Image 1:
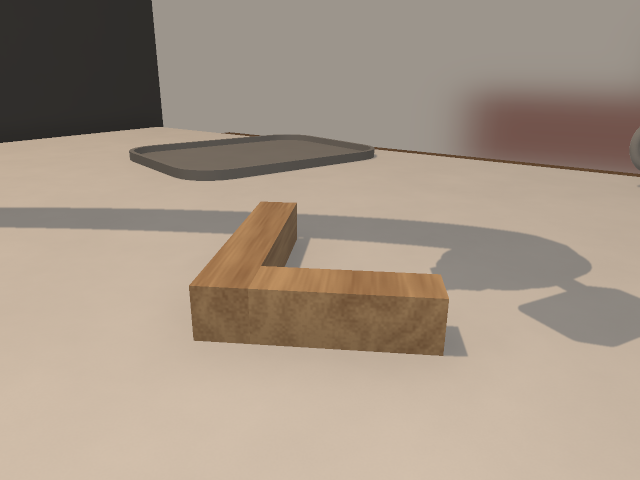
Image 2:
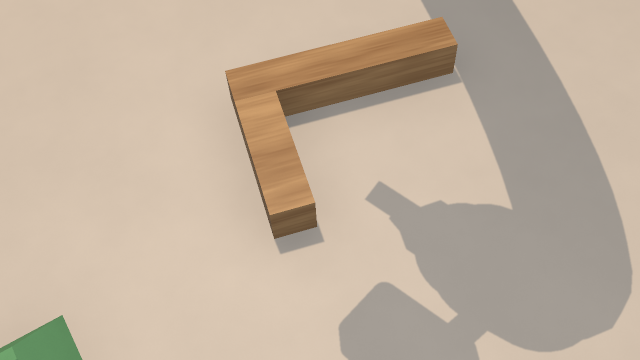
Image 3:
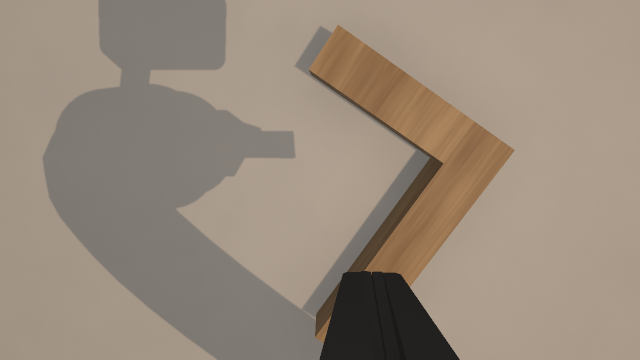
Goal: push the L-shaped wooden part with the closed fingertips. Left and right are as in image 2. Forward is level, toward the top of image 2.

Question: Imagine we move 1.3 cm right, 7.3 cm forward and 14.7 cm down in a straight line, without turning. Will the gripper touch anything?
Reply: Yes
